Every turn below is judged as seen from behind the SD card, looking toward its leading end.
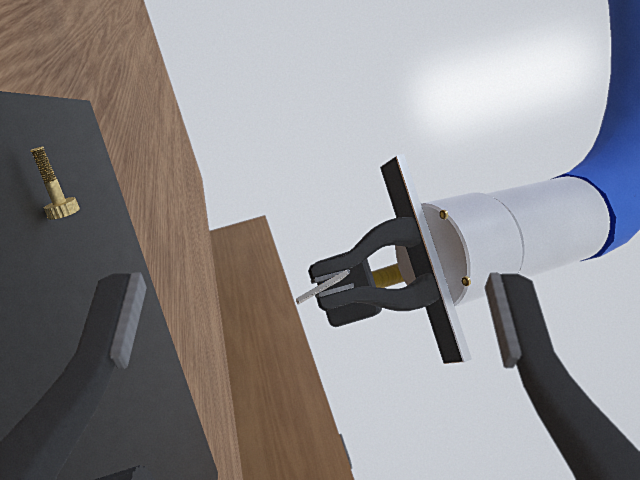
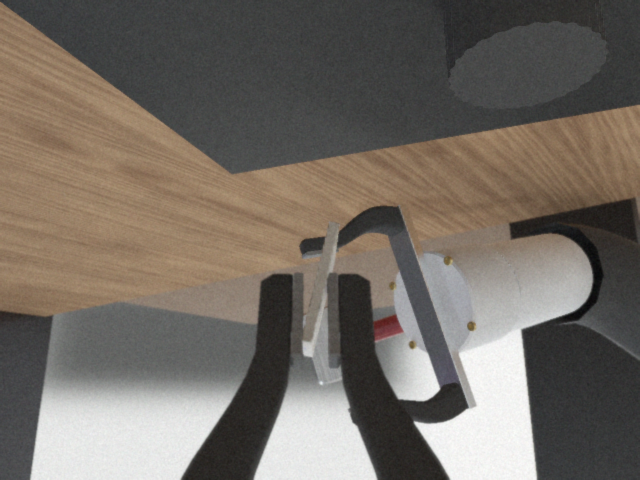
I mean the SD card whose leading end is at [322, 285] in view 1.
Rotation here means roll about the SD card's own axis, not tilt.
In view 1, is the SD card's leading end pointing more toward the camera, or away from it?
Toward

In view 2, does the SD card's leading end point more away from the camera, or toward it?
Away

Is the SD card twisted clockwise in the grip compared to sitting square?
Yes
